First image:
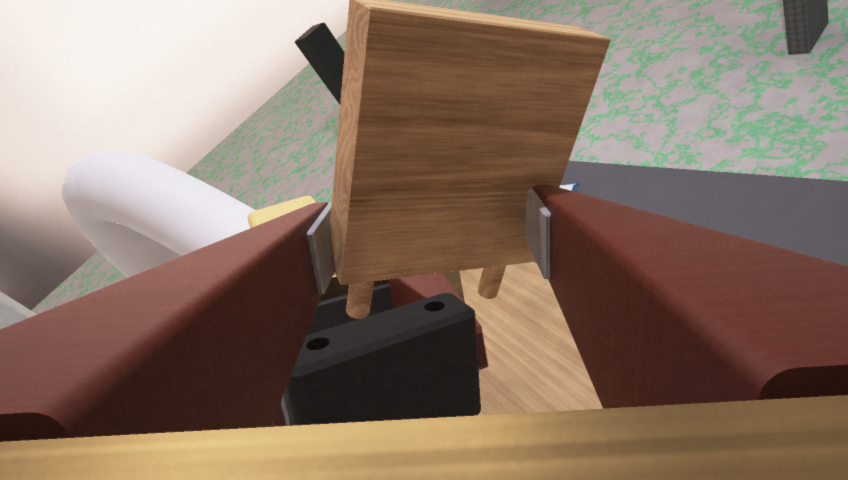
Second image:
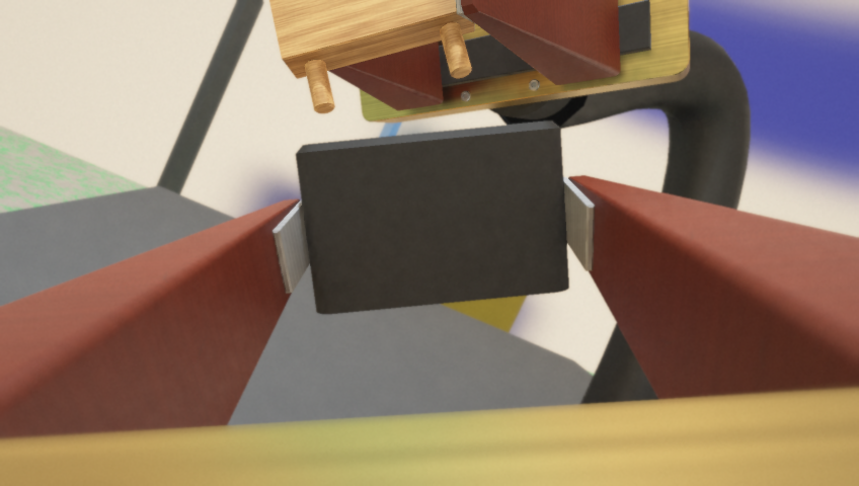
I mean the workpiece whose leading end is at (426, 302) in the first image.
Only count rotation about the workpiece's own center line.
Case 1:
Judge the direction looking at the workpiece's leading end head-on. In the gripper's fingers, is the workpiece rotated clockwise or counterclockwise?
clockwise
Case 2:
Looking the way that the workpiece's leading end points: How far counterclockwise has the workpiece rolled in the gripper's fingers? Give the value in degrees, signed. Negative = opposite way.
+24.4
